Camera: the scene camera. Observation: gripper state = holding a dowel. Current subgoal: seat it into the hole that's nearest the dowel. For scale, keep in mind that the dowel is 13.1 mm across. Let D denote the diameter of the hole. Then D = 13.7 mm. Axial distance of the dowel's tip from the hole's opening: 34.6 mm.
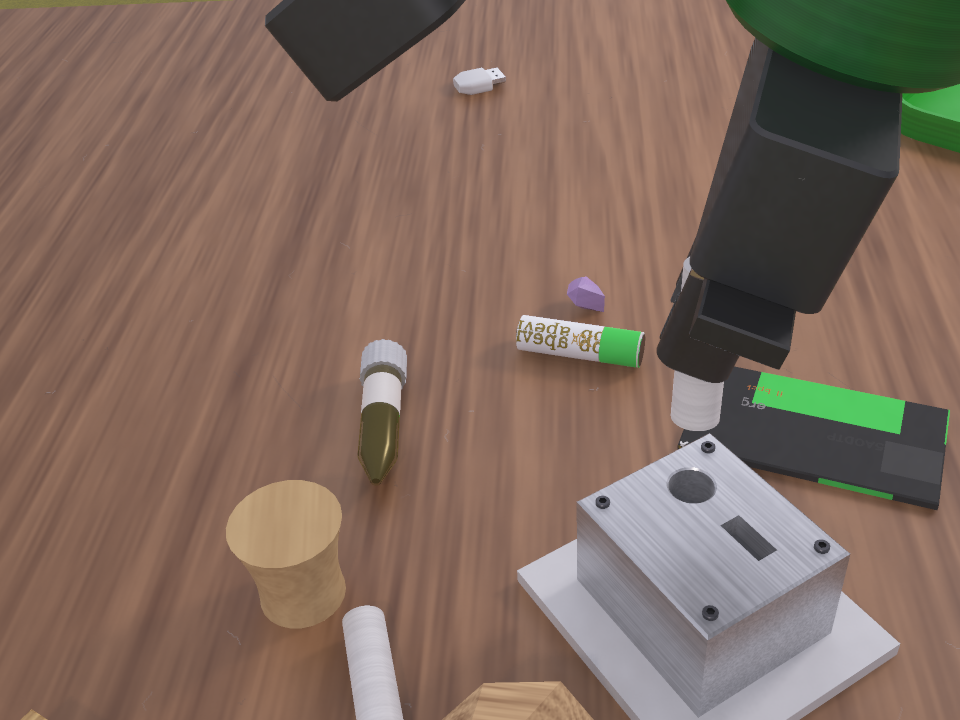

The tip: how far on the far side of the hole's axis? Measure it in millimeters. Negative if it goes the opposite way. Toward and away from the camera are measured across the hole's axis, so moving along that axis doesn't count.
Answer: -7
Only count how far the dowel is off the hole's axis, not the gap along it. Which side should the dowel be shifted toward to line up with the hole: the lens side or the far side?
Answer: the far side
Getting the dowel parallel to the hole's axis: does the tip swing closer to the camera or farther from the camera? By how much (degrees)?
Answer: Farther, 8 degrees
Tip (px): [695, 416]
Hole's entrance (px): [691, 485]
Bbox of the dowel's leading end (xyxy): [670, 403, 719, 431]
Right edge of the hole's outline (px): [715, 487]
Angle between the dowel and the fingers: 18 degrees
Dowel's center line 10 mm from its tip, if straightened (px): [697, 389]
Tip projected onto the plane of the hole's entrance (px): [687, 503]
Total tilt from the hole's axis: 8 degrees
